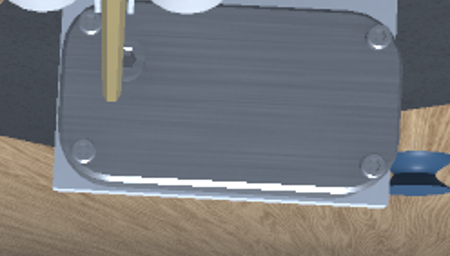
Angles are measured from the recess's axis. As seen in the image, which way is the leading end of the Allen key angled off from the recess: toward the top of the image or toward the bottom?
bottom
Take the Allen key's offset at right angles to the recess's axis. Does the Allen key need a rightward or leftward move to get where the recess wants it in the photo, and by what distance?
Rightward, 2.8 mm
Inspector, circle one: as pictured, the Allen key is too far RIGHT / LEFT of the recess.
Left
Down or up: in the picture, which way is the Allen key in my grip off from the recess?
down
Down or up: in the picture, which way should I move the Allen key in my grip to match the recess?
up
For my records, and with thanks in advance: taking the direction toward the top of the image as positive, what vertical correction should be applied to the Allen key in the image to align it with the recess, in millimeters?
+10.1 mm
